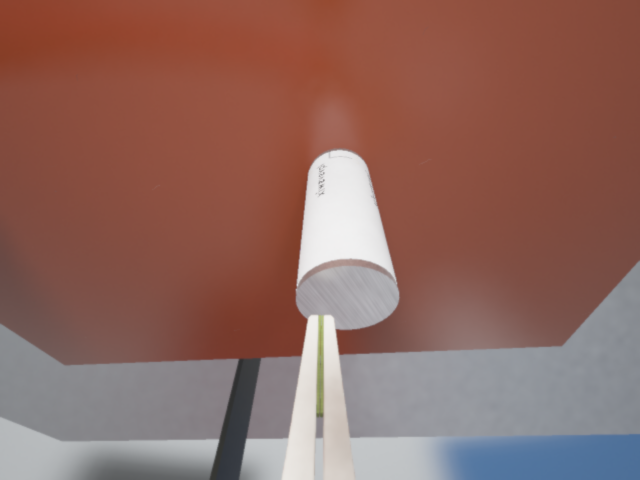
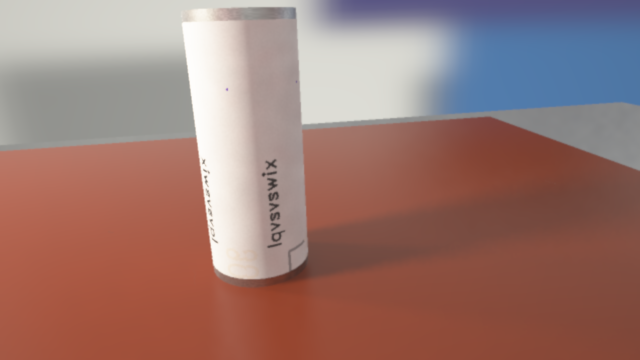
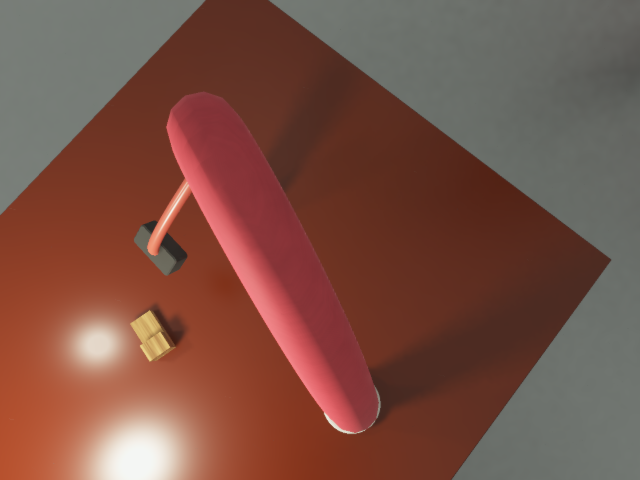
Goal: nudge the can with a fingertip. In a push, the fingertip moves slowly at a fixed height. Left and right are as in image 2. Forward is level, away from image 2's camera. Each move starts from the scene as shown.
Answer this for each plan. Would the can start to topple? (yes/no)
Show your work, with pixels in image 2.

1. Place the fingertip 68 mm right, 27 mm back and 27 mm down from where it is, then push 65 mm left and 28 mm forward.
Center of mass: [251, 147]
Path: [382, 32] to [229, 36]
The push is 122 mm up, and the edge of the base is 26 mm past the center of mass.
Tipping takes table friction over about 0.2, and most tables have more.
Answer: yes

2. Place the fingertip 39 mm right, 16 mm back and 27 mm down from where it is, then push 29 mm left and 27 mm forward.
Center of mass: [251, 147]
Path: [307, 35] to [247, 36]
The push is 122 mm up, and the edge of the base is 26 mm past the center of mass.
Tipping takes table friction over about 0.2, and most tables have more.
Answer: yes
